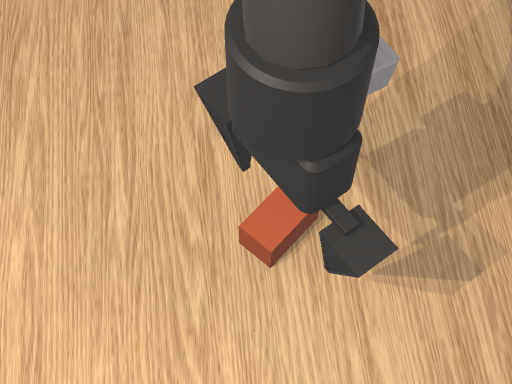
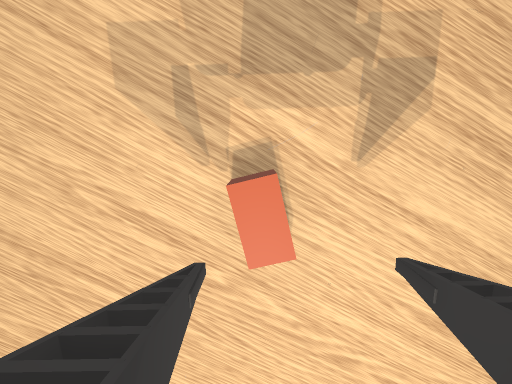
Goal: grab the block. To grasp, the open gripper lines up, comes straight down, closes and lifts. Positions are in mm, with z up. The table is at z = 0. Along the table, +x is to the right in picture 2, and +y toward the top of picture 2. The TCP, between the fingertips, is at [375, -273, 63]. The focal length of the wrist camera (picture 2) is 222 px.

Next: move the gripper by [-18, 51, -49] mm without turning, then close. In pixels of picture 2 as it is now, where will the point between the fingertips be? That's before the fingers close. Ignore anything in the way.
[260, 153]

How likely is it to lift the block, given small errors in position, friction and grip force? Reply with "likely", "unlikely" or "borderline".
unlikely

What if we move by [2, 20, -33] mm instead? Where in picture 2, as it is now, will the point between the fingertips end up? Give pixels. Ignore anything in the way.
[294, 206]

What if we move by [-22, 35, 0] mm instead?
[253, 192]
